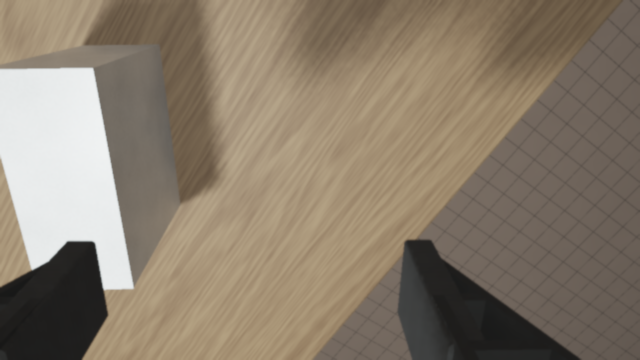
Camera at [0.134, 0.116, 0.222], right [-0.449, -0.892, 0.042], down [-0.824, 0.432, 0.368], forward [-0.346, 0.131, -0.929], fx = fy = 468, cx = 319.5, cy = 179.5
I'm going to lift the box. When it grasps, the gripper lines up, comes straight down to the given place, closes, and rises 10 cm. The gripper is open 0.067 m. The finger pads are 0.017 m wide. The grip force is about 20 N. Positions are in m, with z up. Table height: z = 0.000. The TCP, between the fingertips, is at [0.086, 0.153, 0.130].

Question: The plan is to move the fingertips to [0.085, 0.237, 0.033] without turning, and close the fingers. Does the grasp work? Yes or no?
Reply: Yes

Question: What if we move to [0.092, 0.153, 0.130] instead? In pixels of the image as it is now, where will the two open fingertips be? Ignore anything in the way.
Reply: [86, 259] and [390, 257]

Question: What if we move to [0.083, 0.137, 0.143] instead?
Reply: [154, 290] and [490, 287]
